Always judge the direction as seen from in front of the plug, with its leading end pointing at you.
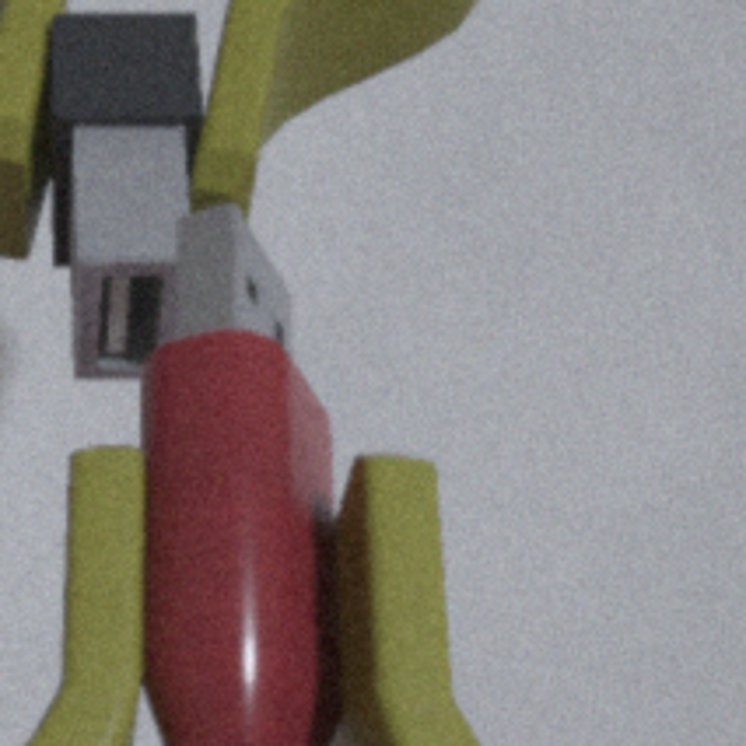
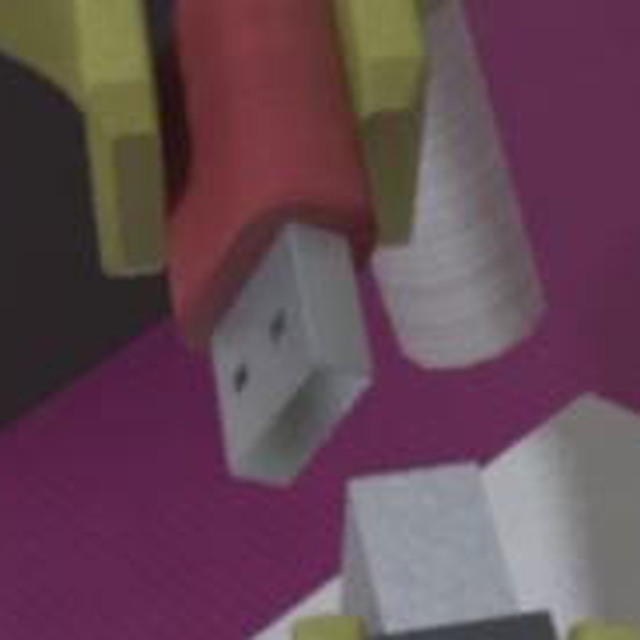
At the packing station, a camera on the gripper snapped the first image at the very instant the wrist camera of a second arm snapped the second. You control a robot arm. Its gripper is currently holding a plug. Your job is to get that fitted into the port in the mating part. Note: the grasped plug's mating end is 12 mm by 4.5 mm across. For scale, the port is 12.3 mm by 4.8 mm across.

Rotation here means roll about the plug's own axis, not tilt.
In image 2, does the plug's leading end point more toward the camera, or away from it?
Toward
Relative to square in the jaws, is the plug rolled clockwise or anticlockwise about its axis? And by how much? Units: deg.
27° clockwise
